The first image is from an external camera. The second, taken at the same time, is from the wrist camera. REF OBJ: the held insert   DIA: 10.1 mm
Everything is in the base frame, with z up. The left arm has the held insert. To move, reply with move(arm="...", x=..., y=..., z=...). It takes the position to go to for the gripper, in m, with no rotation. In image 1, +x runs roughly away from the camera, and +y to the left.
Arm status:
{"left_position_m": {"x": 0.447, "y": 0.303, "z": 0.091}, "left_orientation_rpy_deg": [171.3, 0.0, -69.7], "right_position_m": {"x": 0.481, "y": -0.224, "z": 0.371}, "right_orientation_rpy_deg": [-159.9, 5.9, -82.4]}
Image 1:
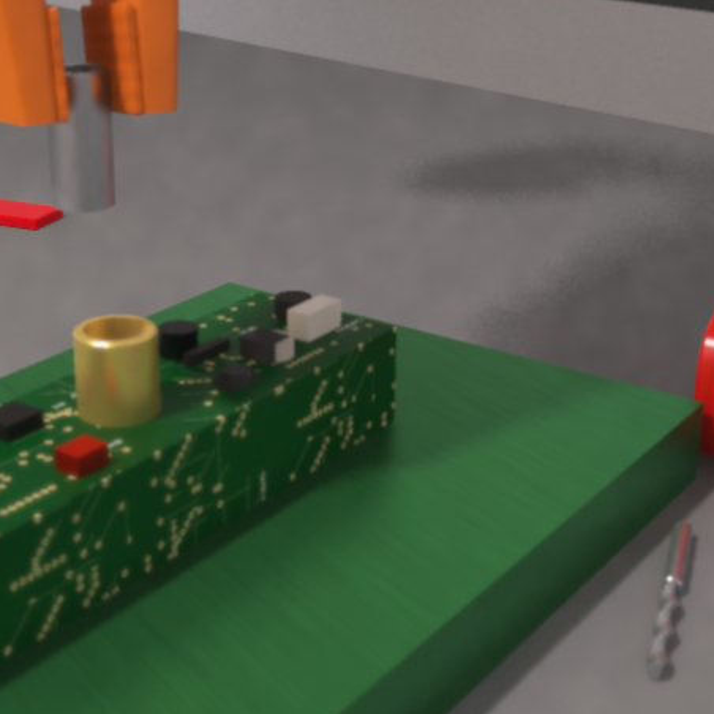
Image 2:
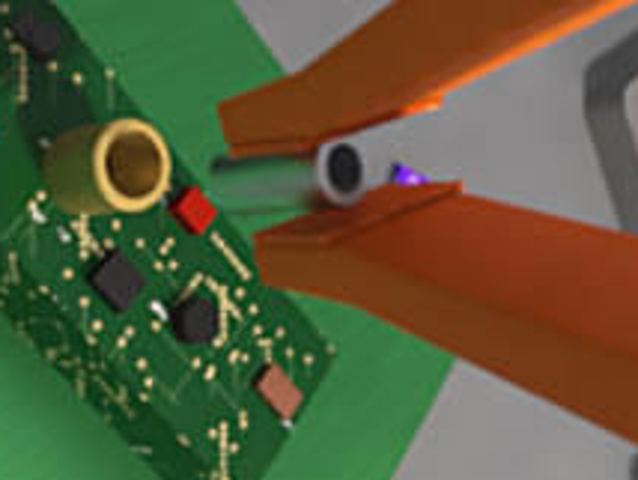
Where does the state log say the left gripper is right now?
{"x": 0.447, "y": 0.303, "z": 0.091}

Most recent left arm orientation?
[171.3, 0.0, -69.7]

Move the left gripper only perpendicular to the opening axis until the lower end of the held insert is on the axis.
move(arm="left", x=0.449, y=0.299, z=0.091)

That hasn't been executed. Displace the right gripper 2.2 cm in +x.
move(arm="right", x=0.503, y=-0.224, z=0.371)
